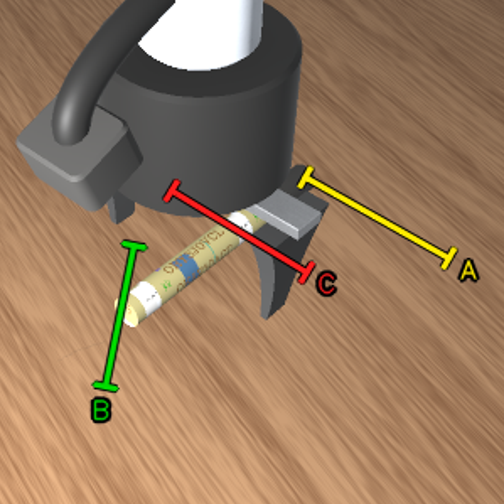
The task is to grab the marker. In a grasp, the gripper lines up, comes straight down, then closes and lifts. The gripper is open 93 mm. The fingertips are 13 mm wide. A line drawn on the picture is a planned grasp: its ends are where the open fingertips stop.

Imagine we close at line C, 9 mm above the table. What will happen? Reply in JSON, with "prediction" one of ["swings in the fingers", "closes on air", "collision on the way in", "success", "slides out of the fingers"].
{"prediction": "success"}
